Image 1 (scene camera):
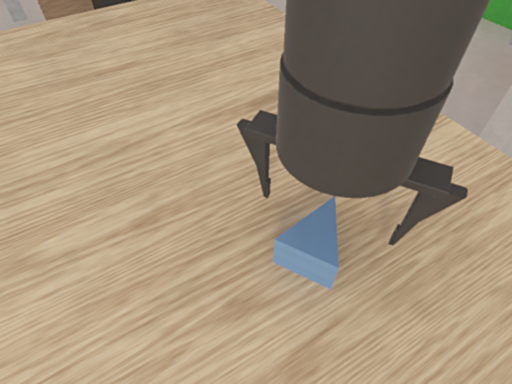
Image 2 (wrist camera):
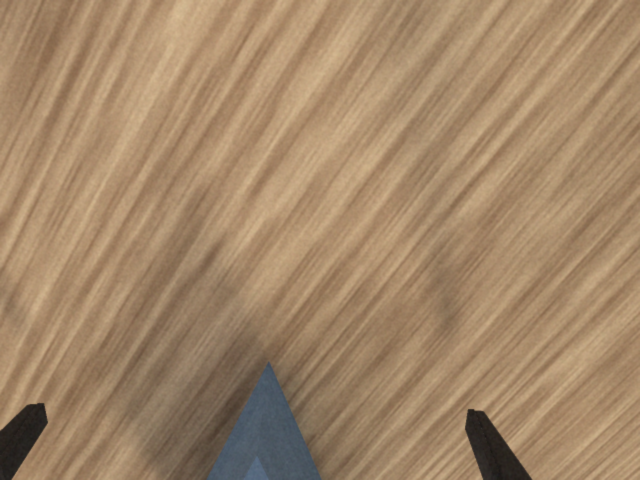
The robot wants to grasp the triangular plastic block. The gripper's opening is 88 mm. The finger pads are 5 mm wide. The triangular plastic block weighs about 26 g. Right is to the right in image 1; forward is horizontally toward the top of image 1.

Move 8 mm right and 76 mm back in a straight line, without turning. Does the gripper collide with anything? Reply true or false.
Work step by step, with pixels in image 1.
Path of the gripper's tip: (325, 217) to (358, 328)
Height above the table: 10 mm to 10 mm
After 46 mm, a finger hits the triangular plastic block at (277, 238).
Answer: true
